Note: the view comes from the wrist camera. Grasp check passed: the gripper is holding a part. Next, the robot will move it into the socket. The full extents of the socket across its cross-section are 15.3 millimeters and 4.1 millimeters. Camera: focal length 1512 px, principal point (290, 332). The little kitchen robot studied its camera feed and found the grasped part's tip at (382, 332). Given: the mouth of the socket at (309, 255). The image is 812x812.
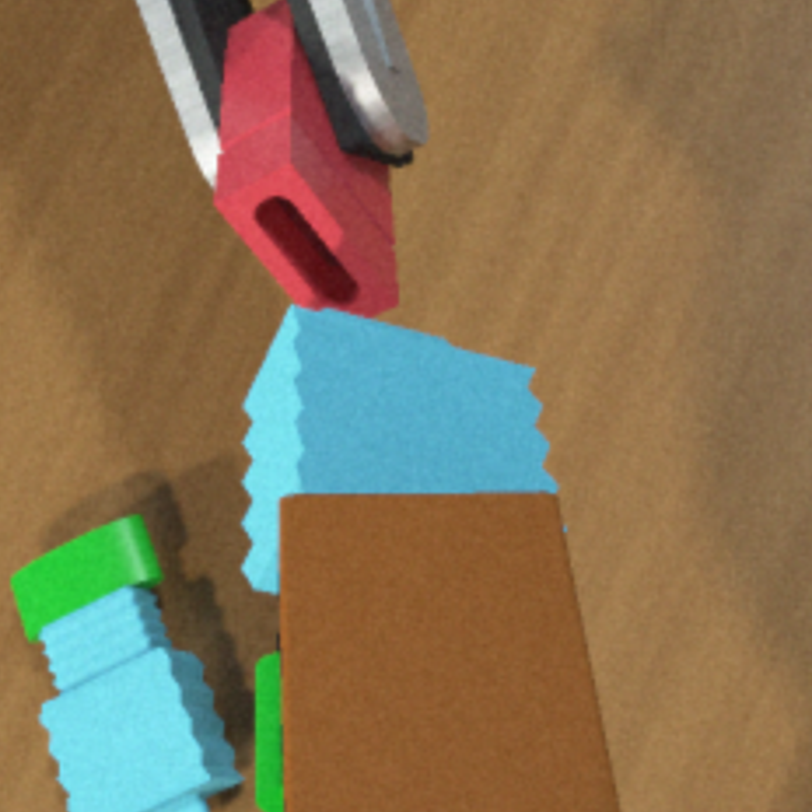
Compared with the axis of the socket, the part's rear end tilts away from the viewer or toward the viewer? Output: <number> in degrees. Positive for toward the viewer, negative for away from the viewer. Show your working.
If it were straight, the part would be seen about 40° from end-on
It's seen about 42° from end-on
Its rear end leans 42 - 40 = 2° away from the viewer, so its tip points toward the viewer
=> -2
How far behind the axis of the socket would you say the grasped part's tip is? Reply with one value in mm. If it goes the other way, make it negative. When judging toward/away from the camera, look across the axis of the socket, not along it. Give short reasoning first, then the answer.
Tip at (382, 332), socket at (309, 255)
Gap along the axis ≈ 8.5 mm
Pushed straight in, it lands at (379, 274)
Its miss has a component of 20.9 px away from the viewer
Scale that way ≈ 8.37 px/mm
Offset = 20.9 / 8.37 = 2.5 mm
=> +2.5
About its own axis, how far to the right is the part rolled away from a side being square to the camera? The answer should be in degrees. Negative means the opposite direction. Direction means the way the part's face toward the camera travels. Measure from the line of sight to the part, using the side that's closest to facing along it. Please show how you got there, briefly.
Across its tip, its midline runs from (317, 315) to (446, 348)
Square to the camera, that would run from (313, 338) to (452, 325)
So it's rolled about 26° to the right
=> +26
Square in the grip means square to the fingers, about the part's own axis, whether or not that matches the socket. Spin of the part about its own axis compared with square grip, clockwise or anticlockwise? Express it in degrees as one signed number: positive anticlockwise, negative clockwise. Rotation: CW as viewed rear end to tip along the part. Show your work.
Across its tip, its midline runs from (317, 315) to (446, 348)
Square in the fingers, that would run from (313, 332) to (452, 331)
So it's rolled about 19° clockwise
=> -19
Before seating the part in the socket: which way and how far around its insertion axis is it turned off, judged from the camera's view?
counterclockwise 37°
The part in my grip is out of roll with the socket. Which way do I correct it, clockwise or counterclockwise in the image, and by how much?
Clockwise, by 37°.
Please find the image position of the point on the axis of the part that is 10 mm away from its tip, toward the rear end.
(390, 409)
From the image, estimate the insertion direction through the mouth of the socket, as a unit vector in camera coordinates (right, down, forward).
[0.01, -0.65, 0.76]
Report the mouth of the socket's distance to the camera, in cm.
14.3 cm
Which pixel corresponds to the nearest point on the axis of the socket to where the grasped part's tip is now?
(309, 313)
